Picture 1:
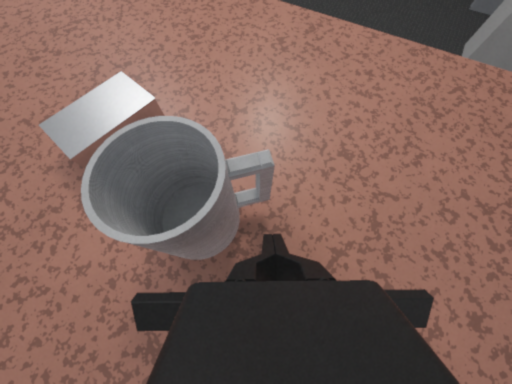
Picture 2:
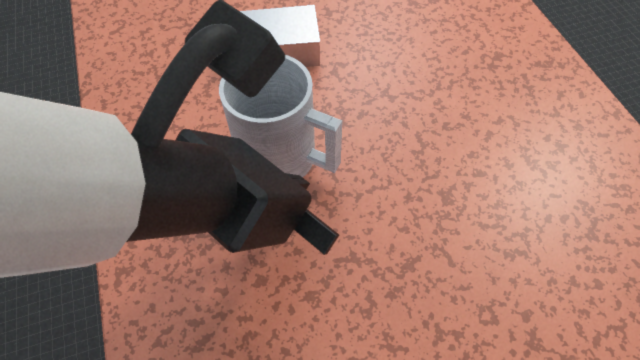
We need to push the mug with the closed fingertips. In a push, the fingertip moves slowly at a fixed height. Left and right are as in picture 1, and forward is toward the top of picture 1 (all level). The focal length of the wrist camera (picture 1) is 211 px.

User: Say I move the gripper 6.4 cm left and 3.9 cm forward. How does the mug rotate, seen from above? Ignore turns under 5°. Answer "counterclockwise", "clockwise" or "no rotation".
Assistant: no rotation

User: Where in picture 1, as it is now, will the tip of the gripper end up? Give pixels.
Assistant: (183, 194)

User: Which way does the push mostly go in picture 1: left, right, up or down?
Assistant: left

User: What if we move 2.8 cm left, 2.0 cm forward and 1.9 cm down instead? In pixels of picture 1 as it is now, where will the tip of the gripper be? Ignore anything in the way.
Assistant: (234, 225)

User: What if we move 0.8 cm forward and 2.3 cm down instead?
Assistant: (270, 241)

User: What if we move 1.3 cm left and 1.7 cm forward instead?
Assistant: (252, 223)

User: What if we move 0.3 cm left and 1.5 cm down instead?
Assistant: (266, 251)
